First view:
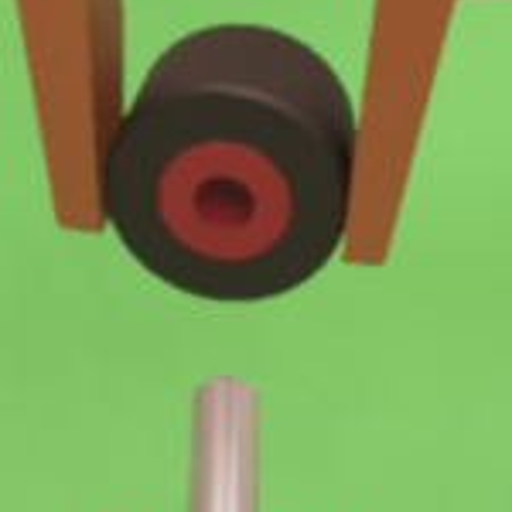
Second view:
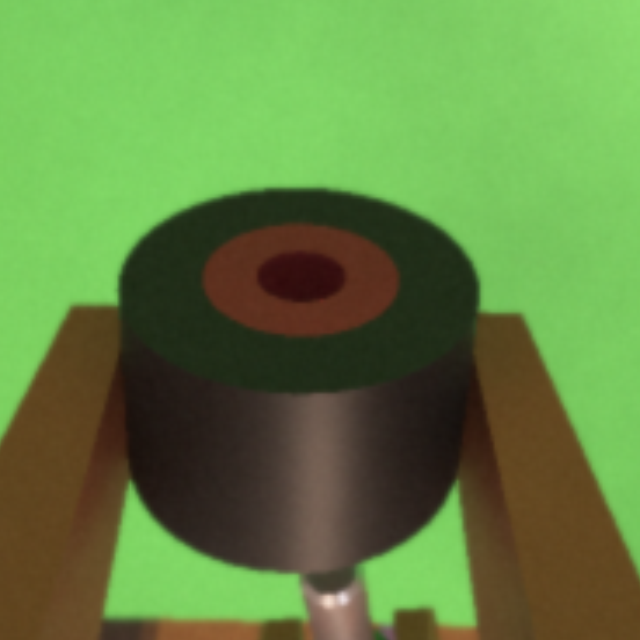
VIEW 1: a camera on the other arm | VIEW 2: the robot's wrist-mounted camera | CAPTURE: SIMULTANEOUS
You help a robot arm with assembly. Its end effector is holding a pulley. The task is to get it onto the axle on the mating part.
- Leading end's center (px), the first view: x=223, y=204
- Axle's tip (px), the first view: x=226, y=390
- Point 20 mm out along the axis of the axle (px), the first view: x=229, y=267
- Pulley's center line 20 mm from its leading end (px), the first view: x=242, y=138
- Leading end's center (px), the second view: x=296, y=447
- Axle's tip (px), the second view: x=331, y=570
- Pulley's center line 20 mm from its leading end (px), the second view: x=301, y=292
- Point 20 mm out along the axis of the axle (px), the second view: x=315, y=490
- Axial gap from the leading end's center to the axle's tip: 30.7 mm
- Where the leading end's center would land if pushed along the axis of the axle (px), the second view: x=323, y=578
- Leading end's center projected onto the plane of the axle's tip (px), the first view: x=218, y=386
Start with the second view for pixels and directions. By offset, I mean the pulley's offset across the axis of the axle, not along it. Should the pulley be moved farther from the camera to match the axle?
Yes
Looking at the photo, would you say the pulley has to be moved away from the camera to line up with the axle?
Yes
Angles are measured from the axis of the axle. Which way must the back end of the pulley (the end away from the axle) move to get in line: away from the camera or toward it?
Toward it
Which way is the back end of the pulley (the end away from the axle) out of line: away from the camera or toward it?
Away from the camera
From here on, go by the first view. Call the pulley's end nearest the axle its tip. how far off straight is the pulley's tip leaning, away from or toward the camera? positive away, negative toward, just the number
-16°
